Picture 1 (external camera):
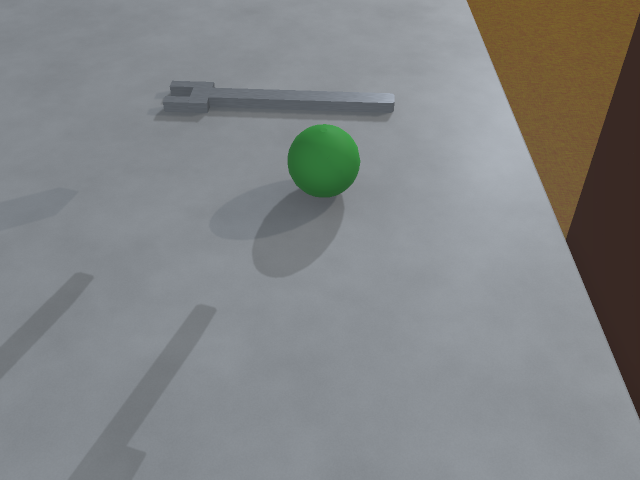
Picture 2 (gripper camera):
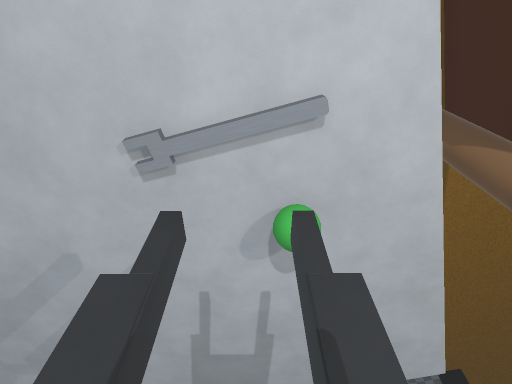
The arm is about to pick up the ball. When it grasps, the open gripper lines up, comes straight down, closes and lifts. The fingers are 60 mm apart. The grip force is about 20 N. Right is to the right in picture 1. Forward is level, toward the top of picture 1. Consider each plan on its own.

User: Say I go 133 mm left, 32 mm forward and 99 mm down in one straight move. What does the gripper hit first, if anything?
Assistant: Nothing

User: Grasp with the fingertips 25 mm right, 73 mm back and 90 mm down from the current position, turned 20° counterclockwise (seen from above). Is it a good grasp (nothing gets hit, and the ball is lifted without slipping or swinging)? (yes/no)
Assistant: yes

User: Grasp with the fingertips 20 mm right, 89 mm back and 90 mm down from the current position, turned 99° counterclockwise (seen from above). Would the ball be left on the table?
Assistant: No
